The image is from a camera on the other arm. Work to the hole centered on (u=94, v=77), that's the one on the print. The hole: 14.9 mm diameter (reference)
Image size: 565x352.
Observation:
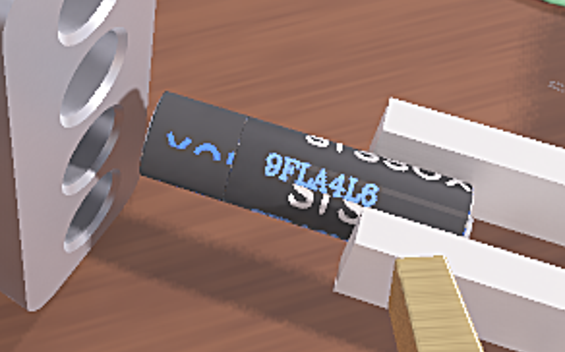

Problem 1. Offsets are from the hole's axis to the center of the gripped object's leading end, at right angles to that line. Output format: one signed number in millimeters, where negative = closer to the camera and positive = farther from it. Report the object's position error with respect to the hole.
18.5
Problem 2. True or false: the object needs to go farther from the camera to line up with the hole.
False
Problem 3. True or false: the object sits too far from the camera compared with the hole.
True
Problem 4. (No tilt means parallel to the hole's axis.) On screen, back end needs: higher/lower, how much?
Lower, 14°
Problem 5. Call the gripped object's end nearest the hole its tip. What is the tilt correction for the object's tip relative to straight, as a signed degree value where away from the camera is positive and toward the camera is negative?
+9°
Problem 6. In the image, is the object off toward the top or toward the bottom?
Bottom
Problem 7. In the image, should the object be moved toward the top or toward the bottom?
Top
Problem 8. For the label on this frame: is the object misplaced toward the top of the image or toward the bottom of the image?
Bottom
